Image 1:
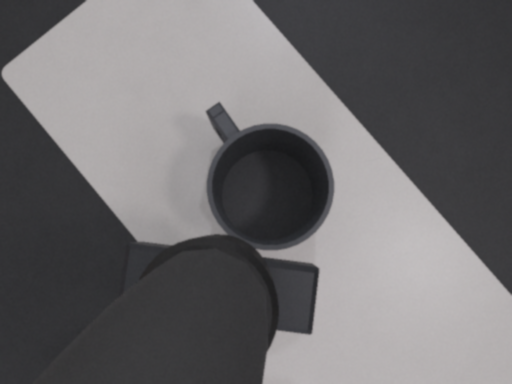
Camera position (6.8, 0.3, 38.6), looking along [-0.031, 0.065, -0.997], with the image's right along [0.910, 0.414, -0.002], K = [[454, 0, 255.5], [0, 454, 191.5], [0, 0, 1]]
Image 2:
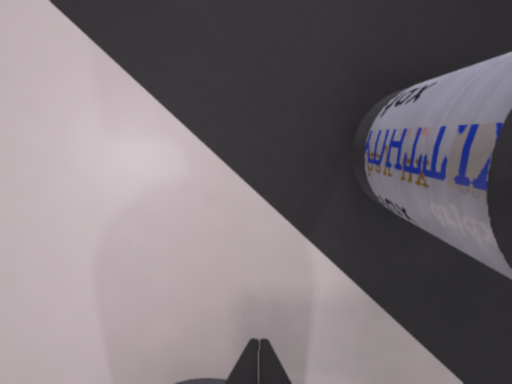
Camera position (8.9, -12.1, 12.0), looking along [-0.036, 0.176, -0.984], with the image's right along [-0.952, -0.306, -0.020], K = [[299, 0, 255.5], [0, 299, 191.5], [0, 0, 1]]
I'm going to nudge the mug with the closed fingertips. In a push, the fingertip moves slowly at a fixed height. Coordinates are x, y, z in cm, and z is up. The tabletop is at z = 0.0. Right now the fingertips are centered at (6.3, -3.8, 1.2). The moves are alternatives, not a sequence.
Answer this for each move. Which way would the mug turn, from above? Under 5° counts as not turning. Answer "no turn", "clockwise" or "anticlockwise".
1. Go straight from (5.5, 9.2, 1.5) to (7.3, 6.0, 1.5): clockwise
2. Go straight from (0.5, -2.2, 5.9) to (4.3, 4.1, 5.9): clockwise
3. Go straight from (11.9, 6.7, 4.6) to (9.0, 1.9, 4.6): clockwise
